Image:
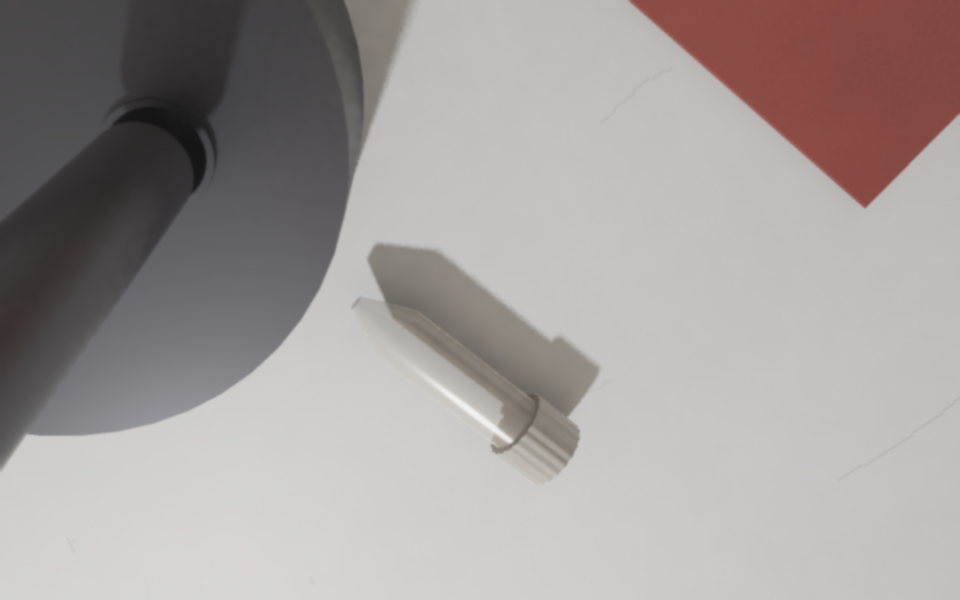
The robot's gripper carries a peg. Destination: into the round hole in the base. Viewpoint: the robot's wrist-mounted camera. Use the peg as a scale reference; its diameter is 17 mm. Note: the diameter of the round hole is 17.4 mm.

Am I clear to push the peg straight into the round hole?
Yes. It's lined up and straight, so slide it straight in.

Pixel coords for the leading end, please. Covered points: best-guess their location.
(140, 173)

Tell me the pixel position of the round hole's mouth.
(155, 157)

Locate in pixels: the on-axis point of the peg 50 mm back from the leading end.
(30, 296)

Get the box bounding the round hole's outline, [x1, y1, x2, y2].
[103, 106, 206, 205]

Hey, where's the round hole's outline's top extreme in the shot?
(148, 106)

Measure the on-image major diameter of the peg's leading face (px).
110 px

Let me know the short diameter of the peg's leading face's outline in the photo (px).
97 px

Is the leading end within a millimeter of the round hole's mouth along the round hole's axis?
no

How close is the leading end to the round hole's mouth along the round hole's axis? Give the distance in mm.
10.2 mm

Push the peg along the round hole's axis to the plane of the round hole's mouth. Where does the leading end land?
(155, 156)
